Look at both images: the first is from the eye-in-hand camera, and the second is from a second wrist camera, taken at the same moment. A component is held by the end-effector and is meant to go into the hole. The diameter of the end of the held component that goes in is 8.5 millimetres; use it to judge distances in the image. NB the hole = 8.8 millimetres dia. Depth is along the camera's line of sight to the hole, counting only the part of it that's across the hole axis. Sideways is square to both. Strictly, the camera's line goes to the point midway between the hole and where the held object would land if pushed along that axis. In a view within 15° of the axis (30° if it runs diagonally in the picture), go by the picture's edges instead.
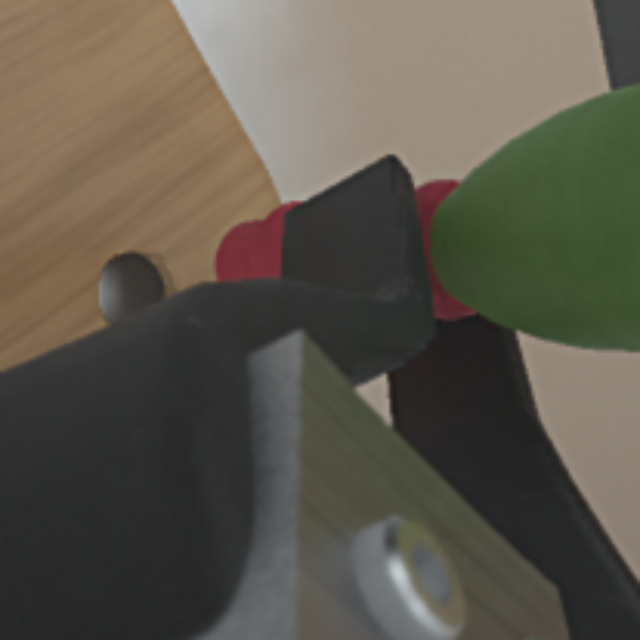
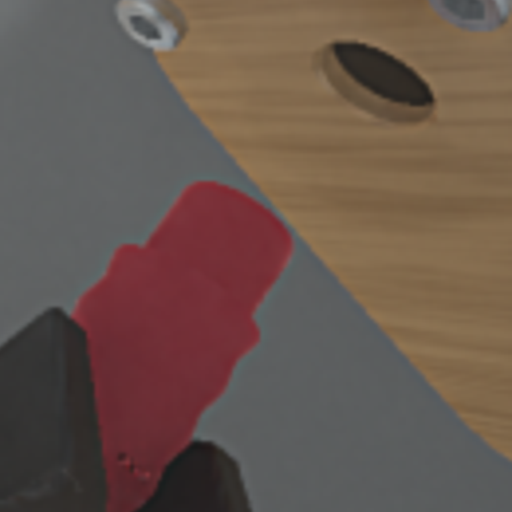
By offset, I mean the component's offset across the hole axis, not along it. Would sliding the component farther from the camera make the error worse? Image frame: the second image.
Yes

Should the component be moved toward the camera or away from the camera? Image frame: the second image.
toward the camera

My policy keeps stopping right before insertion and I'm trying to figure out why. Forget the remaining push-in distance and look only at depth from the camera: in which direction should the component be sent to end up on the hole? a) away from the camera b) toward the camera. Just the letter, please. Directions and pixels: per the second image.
b

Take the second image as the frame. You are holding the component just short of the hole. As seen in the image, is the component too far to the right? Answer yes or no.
No
